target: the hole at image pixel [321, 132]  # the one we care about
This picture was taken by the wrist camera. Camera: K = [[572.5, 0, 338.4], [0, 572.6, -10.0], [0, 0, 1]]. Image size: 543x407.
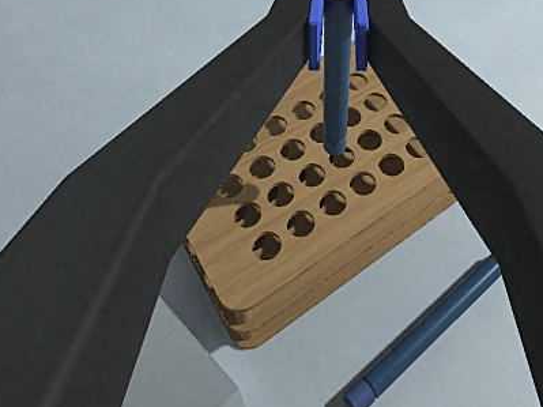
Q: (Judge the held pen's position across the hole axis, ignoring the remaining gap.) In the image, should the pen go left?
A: Yes
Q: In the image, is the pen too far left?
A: No
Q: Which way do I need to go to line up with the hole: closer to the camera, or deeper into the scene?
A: Deeper into the scene.
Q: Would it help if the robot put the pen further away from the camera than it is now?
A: Yes
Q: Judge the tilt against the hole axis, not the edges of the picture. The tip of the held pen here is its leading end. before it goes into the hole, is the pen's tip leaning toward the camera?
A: no
